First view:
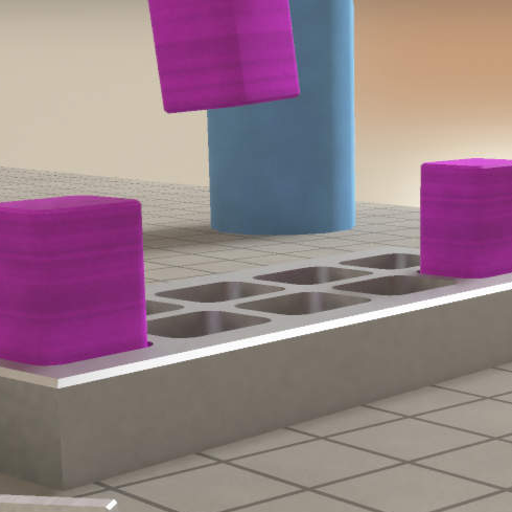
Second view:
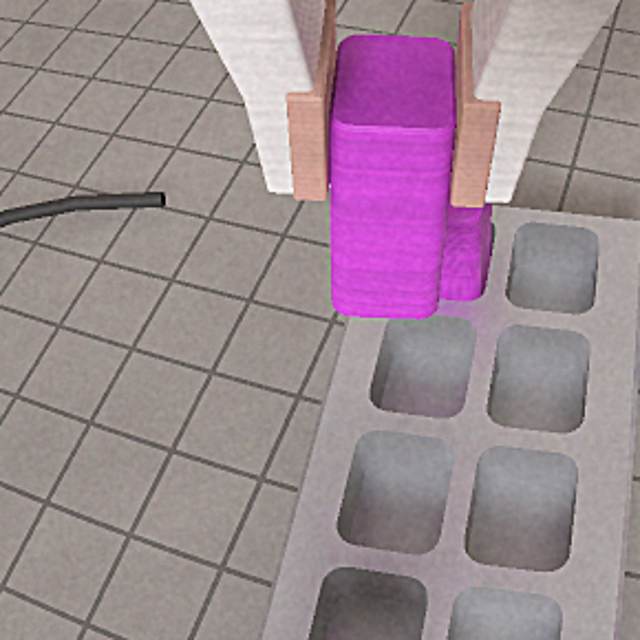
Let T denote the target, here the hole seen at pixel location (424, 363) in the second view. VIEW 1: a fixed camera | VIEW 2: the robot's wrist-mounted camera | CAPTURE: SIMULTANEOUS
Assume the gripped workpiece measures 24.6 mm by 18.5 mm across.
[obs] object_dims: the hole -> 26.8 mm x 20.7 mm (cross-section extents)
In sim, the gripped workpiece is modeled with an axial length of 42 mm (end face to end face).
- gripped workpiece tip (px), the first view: (233, 105)
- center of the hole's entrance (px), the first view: (196, 323)
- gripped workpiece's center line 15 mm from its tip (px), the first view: (222, 25)
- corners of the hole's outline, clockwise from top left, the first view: (109, 327), (209, 309), (281, 319), (182, 340)
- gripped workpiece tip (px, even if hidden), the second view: (386, 267)
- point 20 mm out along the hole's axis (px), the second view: (420, 308)
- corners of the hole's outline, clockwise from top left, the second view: (389, 309), (480, 320), (461, 421), (365, 408)
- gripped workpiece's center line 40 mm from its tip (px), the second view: (394, 89)
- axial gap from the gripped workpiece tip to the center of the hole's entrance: 42.2 mm
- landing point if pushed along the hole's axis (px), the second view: (400, 392)
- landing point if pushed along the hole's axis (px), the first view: (239, 319)
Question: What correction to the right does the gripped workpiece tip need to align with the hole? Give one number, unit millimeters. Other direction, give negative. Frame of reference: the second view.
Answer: +5.8
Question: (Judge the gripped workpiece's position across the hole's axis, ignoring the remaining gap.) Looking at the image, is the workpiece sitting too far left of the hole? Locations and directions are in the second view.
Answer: Yes
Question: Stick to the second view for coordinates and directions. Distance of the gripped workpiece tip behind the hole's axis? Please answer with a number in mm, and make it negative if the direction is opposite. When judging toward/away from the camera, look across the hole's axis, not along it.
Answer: -7.1
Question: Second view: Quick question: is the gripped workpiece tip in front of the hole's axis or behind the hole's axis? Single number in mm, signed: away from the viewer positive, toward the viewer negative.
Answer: -7.1
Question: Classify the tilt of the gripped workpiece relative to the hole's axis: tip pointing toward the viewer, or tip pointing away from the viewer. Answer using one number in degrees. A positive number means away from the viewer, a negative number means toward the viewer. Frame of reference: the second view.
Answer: -3
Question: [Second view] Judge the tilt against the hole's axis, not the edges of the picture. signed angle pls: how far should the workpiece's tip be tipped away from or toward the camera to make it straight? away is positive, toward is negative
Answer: +3°
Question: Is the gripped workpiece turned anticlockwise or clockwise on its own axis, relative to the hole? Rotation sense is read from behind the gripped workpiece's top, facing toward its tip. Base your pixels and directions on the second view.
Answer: anticlockwise
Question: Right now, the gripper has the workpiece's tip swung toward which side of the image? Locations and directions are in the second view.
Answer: Left
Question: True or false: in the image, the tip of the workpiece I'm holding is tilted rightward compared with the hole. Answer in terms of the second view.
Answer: False
